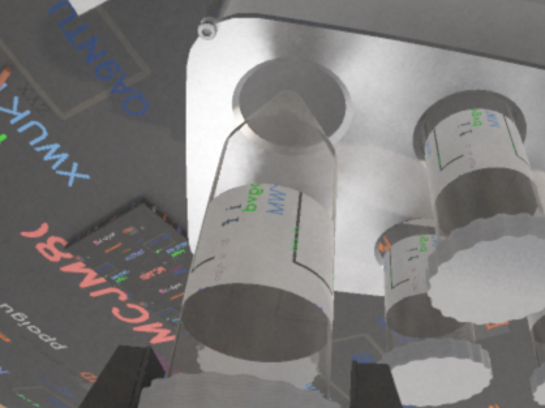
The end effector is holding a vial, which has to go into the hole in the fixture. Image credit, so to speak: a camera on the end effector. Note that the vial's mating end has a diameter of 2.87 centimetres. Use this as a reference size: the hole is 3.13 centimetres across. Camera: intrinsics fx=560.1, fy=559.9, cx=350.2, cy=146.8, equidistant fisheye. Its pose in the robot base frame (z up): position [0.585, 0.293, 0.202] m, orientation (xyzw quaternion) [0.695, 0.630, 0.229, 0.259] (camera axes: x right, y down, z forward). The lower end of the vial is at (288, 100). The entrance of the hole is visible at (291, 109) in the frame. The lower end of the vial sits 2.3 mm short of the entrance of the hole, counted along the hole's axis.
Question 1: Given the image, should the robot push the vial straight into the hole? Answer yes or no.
No. Shift the vial 1.2 mm right and 4.8 mm to the far side. Then slide it straight in.
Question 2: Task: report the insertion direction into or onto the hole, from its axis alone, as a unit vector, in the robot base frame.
[0.00, 0.00, -1.00]
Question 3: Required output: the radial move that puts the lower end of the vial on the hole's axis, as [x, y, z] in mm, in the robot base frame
[4.9, -0.2, 0.0]
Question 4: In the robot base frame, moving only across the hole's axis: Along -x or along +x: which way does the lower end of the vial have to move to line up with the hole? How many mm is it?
4.9 mm +x
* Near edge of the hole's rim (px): (299, 64)
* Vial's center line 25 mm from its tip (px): (279, 159)
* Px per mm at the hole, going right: 3.5
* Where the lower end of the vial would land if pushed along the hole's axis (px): (289, 95)
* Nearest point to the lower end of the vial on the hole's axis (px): (291, 114)
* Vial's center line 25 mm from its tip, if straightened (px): (279, 159)
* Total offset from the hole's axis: 4.9 mm
